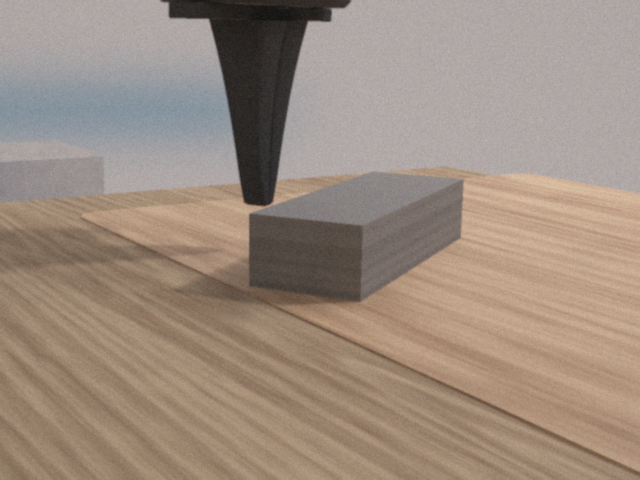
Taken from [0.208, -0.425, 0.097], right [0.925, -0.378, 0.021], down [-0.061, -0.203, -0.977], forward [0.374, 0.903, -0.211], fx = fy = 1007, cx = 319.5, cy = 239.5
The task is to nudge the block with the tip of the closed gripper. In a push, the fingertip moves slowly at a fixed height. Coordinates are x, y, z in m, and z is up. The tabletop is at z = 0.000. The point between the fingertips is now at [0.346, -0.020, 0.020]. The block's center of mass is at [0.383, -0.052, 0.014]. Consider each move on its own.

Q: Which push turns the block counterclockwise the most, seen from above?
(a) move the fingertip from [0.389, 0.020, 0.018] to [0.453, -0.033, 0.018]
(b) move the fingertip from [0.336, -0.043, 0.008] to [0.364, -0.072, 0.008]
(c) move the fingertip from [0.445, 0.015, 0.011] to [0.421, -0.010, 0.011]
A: (b)

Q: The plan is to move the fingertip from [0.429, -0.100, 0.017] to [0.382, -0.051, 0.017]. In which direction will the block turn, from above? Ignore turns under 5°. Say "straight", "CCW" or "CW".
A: straight

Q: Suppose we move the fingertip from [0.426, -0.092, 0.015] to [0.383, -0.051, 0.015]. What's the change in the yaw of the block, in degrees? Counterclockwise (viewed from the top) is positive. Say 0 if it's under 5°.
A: 0

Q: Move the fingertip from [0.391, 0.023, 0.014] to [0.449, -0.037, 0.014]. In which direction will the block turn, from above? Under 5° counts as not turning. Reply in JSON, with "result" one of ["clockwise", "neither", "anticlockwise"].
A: {"result": "clockwise"}

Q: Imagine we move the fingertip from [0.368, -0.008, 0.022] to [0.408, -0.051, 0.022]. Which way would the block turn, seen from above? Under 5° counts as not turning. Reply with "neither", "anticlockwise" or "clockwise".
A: clockwise

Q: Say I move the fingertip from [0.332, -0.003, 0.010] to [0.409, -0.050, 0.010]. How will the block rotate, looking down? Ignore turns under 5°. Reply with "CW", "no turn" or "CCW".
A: CW
